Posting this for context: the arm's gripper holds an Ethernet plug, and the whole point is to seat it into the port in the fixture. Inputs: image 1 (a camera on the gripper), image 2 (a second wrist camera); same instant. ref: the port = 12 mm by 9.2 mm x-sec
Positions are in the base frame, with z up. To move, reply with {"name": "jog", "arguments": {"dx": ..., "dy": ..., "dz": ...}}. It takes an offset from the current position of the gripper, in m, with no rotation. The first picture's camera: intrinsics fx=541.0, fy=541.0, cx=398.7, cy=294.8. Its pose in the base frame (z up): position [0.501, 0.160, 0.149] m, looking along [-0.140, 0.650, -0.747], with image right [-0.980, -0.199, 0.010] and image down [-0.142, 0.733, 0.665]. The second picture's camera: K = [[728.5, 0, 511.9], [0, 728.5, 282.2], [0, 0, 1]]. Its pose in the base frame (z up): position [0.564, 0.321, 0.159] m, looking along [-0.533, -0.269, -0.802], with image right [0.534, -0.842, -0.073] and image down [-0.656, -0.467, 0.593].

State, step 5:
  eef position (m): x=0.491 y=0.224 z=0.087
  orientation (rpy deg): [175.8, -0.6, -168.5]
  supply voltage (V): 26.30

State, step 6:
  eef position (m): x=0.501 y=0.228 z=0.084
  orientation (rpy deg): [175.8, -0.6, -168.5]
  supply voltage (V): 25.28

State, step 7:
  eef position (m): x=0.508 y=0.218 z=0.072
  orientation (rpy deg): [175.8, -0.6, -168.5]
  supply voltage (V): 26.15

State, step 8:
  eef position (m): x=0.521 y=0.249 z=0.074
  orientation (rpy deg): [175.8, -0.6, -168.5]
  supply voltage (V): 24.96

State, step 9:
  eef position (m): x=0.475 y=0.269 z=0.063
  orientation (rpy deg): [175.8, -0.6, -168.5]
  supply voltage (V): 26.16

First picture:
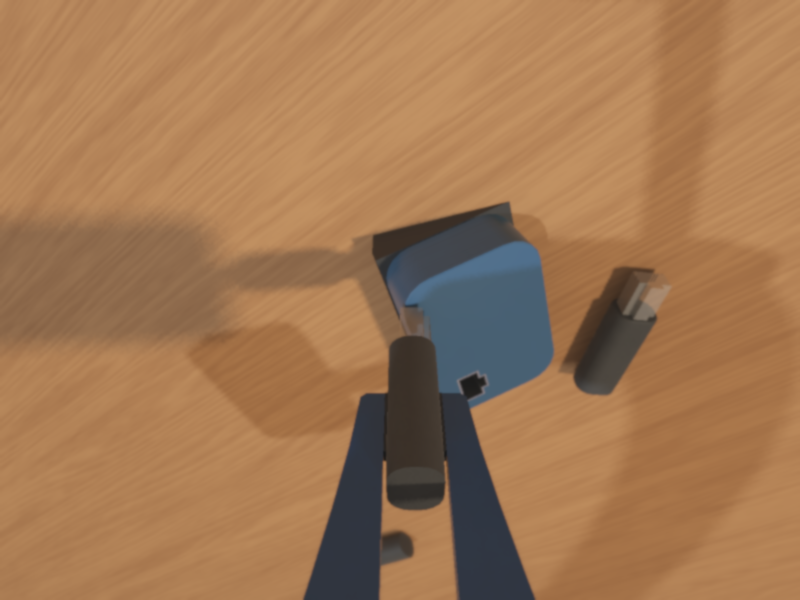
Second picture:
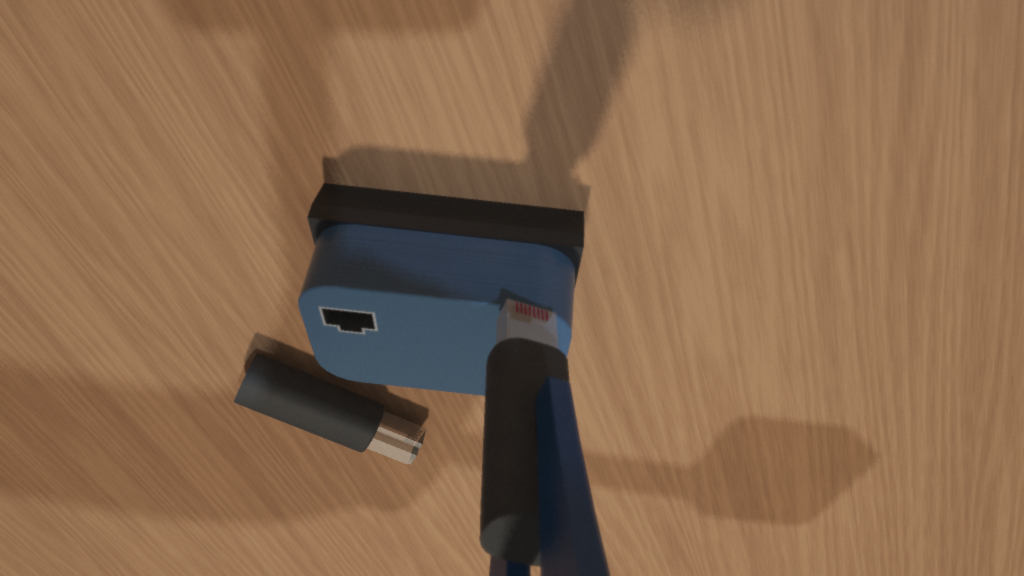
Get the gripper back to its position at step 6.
{"name": "jog", "arguments": {"dx": 0.026, "dy": -0.041, "dz": 0.021}}
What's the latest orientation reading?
[175.8, -0.6, -168.5]
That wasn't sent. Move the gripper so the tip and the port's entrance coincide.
{"name": "jog", "arguments": {"dx": -0.029, "dy": 0.032, "dz": -0.005}}
